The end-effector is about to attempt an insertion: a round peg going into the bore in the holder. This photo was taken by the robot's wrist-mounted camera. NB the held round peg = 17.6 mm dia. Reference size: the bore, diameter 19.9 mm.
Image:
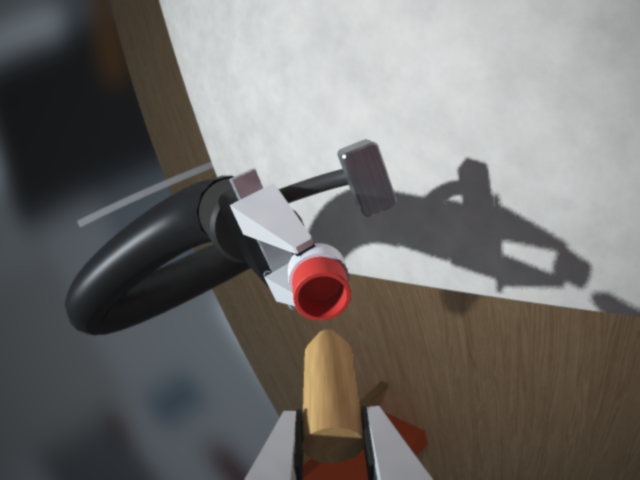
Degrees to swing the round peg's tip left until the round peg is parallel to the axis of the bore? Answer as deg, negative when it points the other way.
+4

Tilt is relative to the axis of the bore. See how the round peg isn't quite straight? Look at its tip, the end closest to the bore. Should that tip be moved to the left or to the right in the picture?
Left

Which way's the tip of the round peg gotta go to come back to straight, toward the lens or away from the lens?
Toward

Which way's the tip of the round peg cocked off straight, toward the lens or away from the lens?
Away

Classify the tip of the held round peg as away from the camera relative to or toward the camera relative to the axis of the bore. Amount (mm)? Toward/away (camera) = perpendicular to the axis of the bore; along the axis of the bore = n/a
12.3 mm away

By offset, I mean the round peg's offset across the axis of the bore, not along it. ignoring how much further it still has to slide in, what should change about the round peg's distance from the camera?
make it closer
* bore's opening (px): (322, 297)
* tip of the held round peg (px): (327, 337)
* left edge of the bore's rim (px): (298, 302)
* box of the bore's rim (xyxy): [297, 276, 346, 317]
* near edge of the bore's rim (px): (318, 276)
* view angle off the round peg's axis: 37°
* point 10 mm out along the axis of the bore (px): (325, 311)
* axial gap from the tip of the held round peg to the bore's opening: 10.7 mm
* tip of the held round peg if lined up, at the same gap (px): (325, 312)
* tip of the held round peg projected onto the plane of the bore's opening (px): (324, 321)
